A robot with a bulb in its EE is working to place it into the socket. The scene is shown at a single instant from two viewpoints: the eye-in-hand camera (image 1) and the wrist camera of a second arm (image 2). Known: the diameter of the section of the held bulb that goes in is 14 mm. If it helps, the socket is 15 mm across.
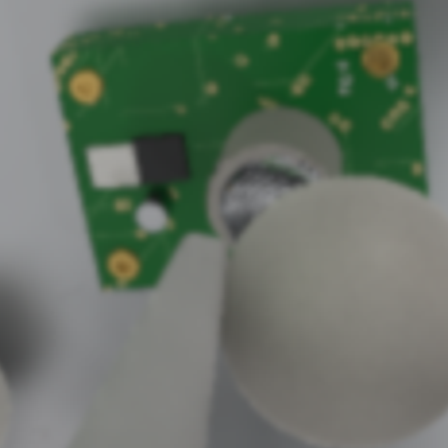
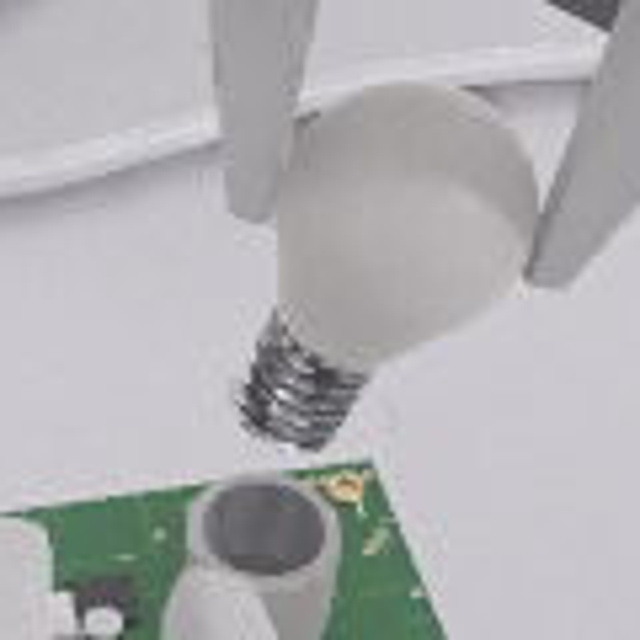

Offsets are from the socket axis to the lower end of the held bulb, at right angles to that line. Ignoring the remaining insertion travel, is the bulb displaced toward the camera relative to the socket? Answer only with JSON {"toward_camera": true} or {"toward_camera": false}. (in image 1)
{"toward_camera": true}
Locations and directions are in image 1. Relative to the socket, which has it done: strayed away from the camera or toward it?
toward
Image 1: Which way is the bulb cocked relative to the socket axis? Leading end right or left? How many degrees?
left, 21 degrees
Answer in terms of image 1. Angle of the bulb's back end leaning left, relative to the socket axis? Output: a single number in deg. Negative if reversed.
-21
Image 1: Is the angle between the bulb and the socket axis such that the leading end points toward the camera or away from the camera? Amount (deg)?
away, 10 degrees
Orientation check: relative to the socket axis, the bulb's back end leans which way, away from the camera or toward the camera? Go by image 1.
toward
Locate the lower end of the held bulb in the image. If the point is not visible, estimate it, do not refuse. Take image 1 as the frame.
(272, 204)
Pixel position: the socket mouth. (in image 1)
(271, 207)
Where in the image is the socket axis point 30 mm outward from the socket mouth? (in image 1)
(241, 319)
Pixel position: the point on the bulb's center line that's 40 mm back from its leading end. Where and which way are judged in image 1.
(385, 356)
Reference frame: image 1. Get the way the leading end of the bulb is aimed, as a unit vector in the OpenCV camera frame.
[-0.34, -0.36, 0.87]
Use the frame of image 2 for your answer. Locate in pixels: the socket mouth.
(263, 527)
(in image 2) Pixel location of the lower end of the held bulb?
(278, 416)
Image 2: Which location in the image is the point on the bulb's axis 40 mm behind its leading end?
(448, 142)
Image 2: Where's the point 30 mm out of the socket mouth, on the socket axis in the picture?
(284, 346)
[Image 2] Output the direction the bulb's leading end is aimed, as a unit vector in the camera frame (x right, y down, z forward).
[-0.38, 0.71, 0.60]
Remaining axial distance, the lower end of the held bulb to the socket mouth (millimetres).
12.5 mm
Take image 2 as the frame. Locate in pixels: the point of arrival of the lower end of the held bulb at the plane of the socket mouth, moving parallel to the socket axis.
(270, 487)
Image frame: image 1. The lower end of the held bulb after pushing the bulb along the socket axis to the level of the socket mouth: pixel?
(283, 165)
